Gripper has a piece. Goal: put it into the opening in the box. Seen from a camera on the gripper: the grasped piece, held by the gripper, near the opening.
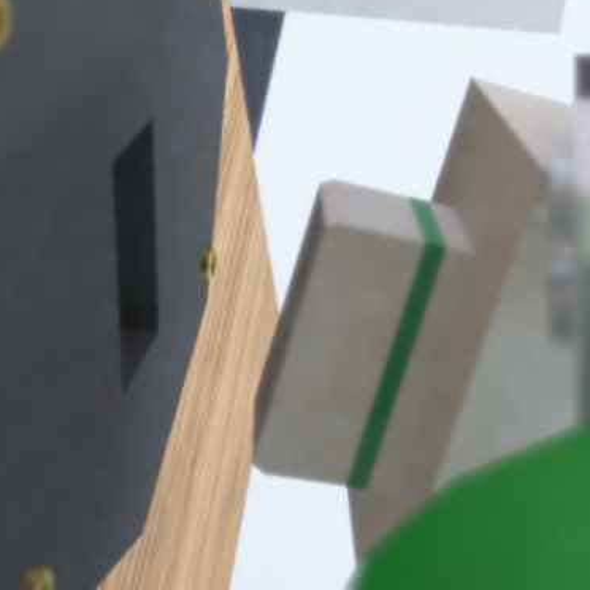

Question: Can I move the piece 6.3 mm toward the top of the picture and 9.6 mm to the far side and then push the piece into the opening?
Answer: Not yet. Tilt the piece's rear end 8° toward the top of the picture and 15° to the near side, pivoting on its tip. Twist it 6° counterclockwise, as seen from its rear end. Then make that move, and slide it straight in.
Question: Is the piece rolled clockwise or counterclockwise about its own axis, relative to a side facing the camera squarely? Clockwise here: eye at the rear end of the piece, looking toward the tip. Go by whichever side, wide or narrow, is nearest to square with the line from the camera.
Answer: counterclockwise
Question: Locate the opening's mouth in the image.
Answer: (137, 255)
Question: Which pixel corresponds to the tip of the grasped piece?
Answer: (287, 319)
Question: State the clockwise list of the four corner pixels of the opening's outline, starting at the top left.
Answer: (152, 116), (158, 331), (122, 397), (112, 163)
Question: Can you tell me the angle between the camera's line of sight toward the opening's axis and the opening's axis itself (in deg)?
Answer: 75°
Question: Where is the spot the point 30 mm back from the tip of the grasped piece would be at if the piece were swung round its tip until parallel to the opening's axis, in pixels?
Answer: (552, 334)
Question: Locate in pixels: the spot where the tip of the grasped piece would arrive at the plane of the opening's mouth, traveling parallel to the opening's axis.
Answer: (106, 308)
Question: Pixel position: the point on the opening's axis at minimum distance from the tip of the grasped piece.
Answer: (303, 265)
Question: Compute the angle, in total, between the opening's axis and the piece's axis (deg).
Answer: 17°
